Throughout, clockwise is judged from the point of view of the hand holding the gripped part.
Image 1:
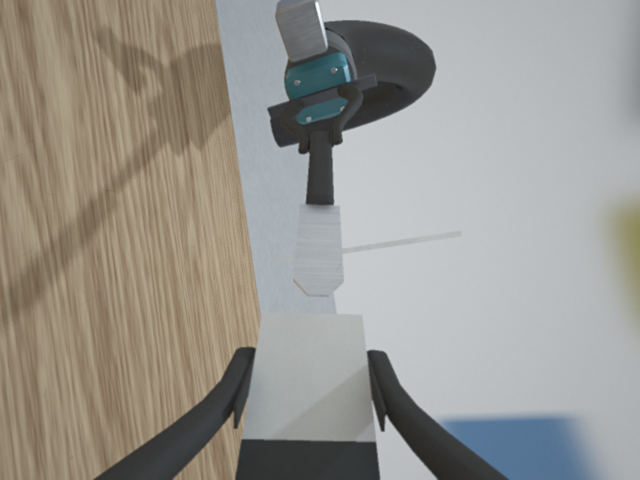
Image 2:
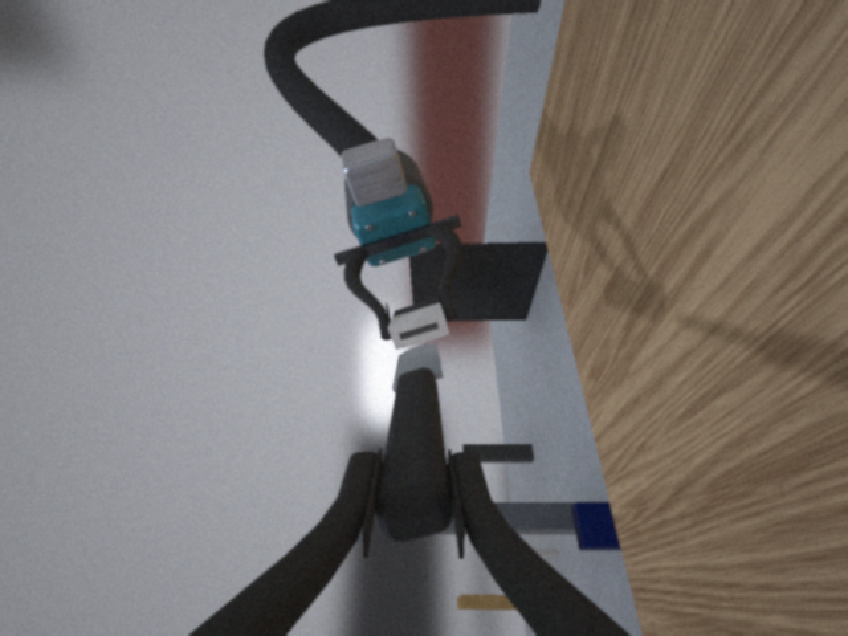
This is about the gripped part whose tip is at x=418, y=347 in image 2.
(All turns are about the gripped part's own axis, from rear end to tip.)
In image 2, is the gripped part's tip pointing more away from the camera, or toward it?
Away
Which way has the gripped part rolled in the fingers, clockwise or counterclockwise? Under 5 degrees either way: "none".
Counterclockwise
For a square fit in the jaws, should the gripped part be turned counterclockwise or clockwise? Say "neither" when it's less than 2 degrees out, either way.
Clockwise
